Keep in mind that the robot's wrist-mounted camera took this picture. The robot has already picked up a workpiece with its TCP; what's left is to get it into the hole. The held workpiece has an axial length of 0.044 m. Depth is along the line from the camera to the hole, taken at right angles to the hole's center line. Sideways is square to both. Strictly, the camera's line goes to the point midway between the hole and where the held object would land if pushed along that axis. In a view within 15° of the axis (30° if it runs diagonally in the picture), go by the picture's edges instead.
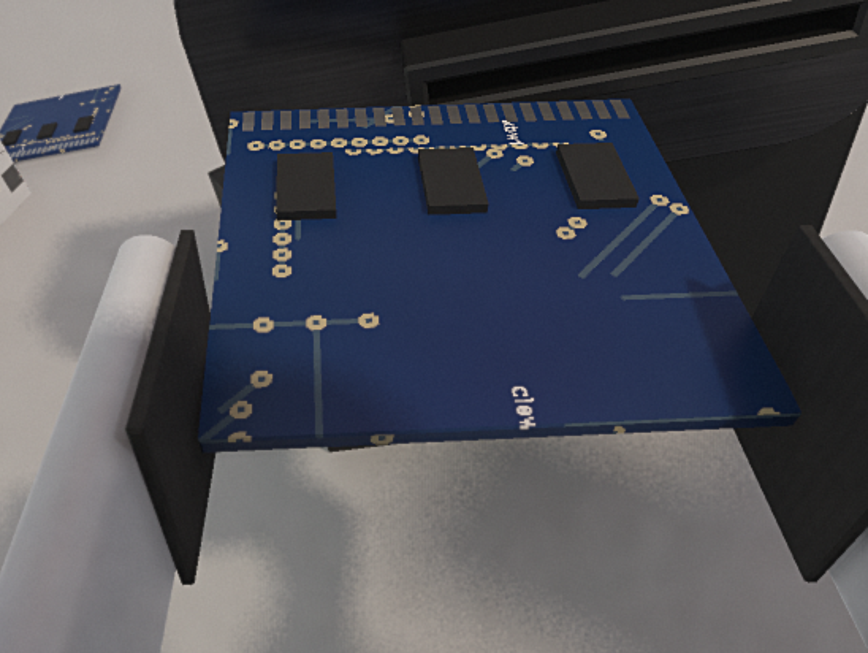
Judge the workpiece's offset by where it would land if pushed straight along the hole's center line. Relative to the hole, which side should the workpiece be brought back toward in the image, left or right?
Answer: Right
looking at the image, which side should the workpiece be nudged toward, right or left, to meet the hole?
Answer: right
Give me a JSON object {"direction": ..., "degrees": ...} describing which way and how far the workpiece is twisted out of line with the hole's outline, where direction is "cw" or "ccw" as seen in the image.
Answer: {"direction": "cw", "degrees": 10}
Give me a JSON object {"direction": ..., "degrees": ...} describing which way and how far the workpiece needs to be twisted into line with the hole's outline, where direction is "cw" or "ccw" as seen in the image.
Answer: {"direction": "ccw", "degrees": 10}
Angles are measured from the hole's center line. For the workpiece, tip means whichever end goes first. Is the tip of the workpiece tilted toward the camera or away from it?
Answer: toward
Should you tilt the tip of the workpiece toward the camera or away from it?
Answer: away
